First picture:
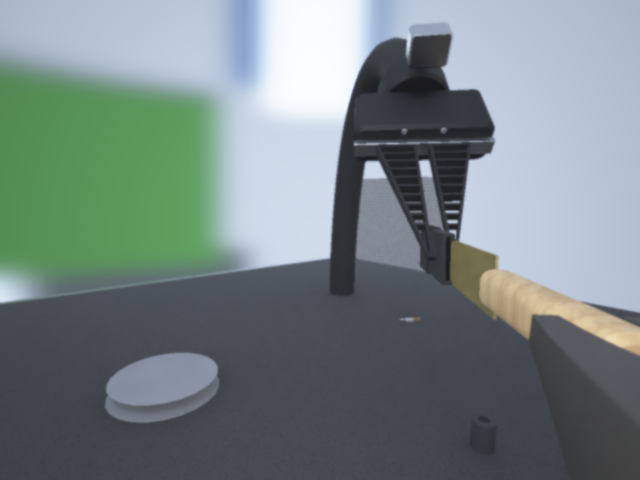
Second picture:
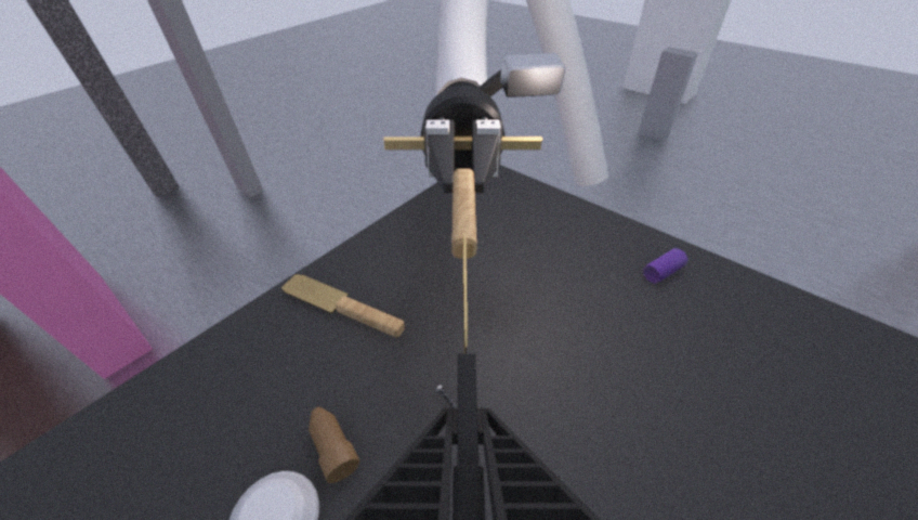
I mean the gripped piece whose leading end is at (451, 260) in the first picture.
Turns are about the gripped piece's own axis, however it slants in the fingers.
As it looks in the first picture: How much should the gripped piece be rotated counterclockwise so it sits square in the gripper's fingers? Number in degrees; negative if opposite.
0
